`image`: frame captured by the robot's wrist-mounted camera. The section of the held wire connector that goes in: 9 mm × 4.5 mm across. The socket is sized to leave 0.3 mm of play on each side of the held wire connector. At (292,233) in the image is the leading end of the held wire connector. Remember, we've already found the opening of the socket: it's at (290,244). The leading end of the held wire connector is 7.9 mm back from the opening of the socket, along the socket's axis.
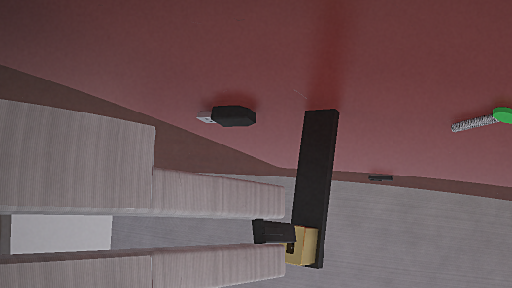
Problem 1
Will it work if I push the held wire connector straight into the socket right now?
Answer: No. Twist the held wire connector 15° clockwise, as seen from its rear end. Move the held wire connector 5 mm toward the bottom of the picture and 6 mm away from the viewer. Then push it straight in.
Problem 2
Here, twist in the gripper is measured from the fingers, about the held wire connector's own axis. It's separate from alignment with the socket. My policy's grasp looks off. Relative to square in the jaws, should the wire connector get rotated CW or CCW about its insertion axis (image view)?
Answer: CW
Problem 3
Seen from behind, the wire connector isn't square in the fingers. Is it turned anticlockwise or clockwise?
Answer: anticlockwise
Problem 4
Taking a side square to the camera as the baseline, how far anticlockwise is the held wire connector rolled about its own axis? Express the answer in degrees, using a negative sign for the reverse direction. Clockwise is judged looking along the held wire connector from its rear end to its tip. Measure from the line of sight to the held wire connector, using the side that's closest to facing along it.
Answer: 12
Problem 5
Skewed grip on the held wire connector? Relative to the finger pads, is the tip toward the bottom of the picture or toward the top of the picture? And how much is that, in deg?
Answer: Down, 2°
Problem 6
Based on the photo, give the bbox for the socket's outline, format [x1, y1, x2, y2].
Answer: [285, 234, 295, 254]
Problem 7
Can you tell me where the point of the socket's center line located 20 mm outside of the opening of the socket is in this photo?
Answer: (267,244)
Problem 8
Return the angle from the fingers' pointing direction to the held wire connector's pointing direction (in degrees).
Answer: 7°
